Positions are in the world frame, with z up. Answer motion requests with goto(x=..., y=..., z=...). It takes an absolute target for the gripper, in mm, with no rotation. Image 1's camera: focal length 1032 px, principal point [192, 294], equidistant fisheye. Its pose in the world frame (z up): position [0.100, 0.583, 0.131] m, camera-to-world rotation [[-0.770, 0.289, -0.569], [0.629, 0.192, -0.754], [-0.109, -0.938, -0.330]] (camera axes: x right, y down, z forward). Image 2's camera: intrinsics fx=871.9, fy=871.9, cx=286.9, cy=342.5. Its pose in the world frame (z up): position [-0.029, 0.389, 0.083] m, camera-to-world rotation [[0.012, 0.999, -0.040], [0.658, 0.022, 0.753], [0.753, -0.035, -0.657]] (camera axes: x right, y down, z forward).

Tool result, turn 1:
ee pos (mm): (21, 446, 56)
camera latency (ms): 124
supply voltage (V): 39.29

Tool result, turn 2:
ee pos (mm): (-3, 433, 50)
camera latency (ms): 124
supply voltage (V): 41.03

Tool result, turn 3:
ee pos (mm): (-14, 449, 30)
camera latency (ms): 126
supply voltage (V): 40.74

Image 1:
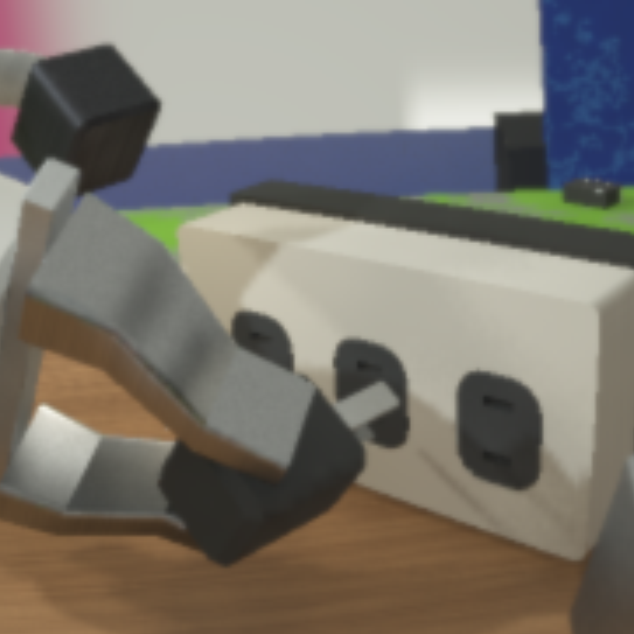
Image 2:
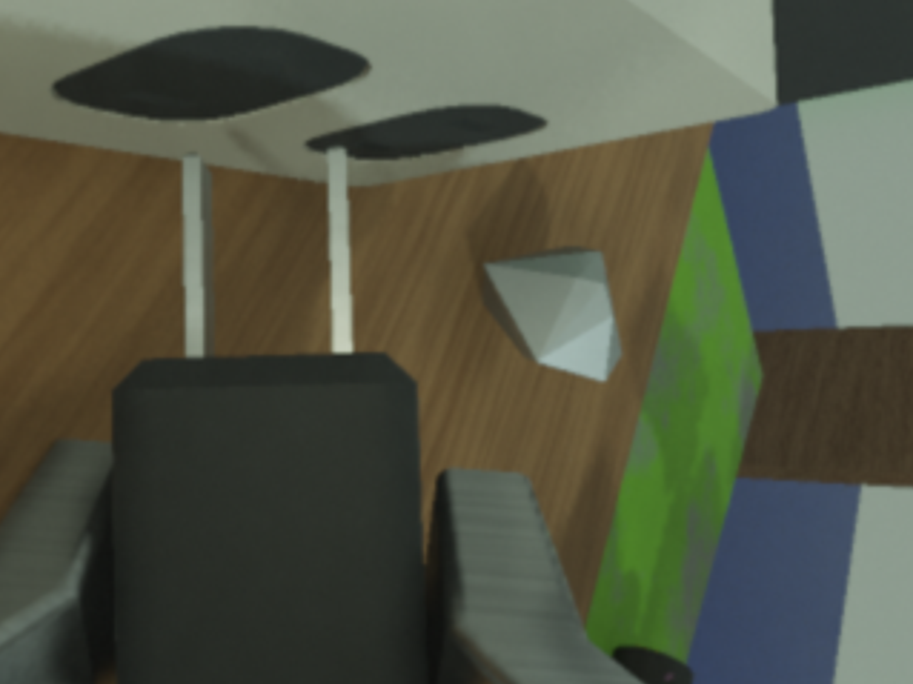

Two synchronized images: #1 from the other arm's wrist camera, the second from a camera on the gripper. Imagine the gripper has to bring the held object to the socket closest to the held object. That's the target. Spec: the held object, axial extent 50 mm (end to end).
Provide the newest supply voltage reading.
40.74 V

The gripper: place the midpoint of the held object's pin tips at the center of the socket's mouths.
goto(x=-19, y=442, z=30)

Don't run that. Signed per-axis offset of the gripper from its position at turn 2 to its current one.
(-11, 16, -20)
